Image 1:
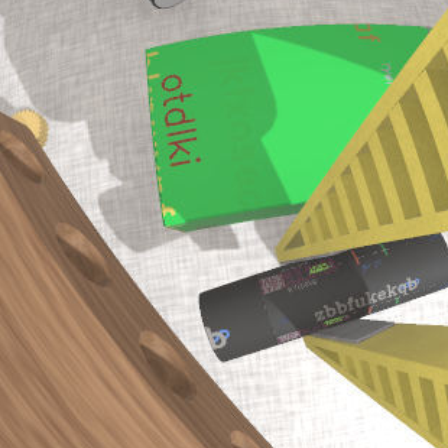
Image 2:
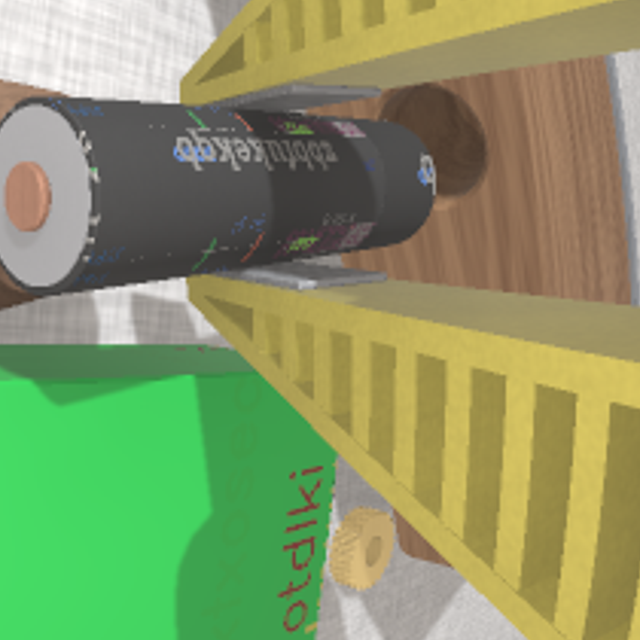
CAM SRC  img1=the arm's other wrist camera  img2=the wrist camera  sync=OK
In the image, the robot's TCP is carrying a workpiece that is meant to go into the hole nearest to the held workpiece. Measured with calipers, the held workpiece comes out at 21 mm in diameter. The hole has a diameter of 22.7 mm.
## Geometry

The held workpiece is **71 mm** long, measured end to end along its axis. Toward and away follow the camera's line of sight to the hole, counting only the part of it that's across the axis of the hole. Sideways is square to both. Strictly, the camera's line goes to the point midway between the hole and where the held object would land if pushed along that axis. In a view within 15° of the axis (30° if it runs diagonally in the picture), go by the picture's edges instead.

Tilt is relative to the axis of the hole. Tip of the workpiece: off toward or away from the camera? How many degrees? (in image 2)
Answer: Away, 10.7°
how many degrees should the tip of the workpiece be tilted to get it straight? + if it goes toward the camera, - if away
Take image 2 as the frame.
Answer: +10.7°
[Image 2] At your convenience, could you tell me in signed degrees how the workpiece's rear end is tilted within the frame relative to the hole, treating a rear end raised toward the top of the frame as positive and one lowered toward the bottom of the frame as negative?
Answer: +16.7°
